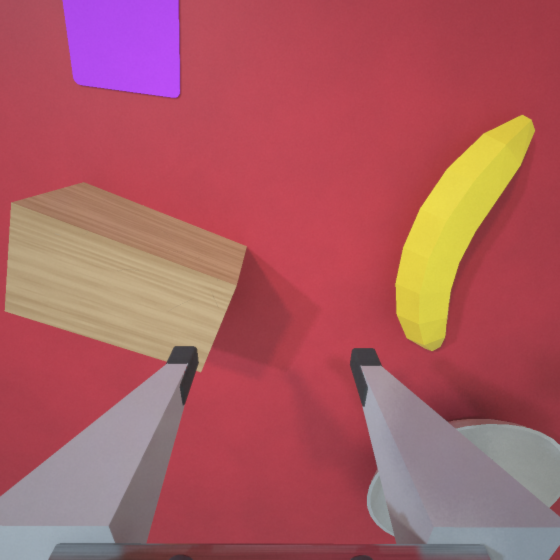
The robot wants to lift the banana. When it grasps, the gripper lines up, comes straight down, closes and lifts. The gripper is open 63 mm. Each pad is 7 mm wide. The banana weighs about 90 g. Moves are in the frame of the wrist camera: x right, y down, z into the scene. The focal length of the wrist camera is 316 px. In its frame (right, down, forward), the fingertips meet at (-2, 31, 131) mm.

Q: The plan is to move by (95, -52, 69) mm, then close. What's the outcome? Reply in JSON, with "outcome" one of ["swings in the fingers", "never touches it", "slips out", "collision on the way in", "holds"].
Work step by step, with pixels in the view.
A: Open fingertips: (376, 247) and (475, 249)
Their height above the table: 4 mm
Way in: clear.
The fingers overlap it by 27 mm from their tips.
Width at the pads: 35 mm
Once gripped, the pads press on it about 5° from head-on.
Weight: about 90 g
Center of mass: (442, 252), 5 mm horizontally from the middle of where it's gripped
The pads can hold that.
Answer: {"outcome": "holds"}

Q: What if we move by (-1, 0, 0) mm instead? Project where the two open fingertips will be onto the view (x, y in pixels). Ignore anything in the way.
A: (195, 355) and (347, 356)

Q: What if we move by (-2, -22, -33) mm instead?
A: (163, 310) and (367, 312)
